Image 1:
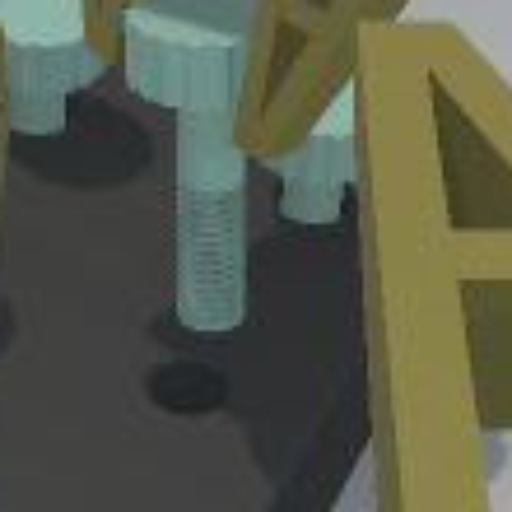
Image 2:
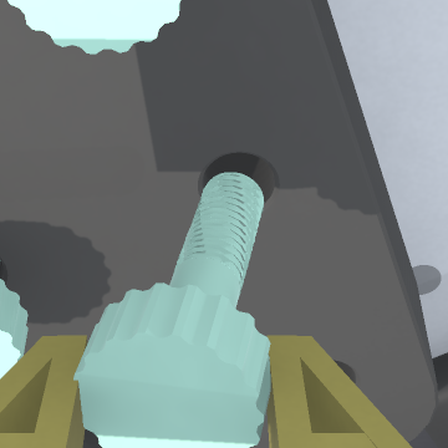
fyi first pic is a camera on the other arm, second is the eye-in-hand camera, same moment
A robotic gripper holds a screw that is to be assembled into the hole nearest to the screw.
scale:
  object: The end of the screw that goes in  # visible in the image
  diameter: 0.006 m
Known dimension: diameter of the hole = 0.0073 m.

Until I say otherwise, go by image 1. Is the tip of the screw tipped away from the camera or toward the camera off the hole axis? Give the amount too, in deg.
Toward, 10°
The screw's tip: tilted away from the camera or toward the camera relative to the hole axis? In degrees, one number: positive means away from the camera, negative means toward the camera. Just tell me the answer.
-10
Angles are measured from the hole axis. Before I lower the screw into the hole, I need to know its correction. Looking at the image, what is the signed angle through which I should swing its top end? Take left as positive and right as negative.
-5°
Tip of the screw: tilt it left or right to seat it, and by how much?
Left by 5°
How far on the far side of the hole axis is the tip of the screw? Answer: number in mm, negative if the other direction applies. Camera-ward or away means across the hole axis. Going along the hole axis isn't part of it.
3
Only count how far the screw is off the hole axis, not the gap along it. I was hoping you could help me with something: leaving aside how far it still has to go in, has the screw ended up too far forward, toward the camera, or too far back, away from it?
back
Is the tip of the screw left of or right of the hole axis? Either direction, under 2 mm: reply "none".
none
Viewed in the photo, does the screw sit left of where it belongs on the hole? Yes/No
No
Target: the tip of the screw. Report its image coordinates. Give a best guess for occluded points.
(211, 316)
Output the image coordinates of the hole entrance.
(188, 384)
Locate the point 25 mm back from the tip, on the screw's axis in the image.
(210, 60)
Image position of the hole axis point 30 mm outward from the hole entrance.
(212, 114)
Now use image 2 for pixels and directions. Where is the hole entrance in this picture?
(238, 186)
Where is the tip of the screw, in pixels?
(233, 198)
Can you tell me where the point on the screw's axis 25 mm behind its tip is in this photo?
(179, 370)
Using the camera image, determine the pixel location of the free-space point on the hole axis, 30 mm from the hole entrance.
(244, 409)
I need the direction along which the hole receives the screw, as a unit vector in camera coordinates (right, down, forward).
[0.01, -0.73, 0.68]
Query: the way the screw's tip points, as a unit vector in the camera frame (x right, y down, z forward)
[0.19, -0.66, 0.72]
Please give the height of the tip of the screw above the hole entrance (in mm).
6 mm
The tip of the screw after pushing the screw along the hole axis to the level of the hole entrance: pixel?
(232, 161)
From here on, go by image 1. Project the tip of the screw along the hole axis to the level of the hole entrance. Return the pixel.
(206, 366)
